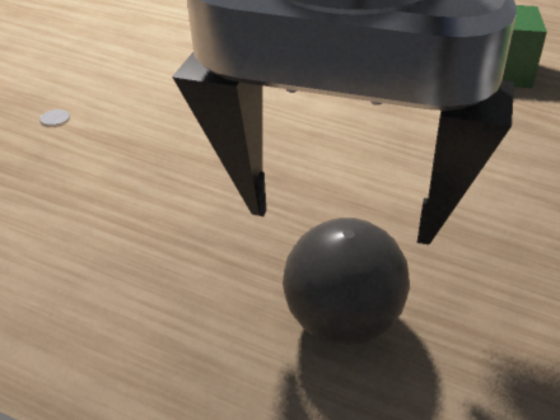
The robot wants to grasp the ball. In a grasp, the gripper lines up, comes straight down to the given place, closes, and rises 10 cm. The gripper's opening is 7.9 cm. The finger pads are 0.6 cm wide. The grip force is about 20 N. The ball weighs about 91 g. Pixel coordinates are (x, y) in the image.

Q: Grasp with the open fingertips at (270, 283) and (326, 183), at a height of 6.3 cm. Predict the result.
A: The fingers miss it, and close on air.
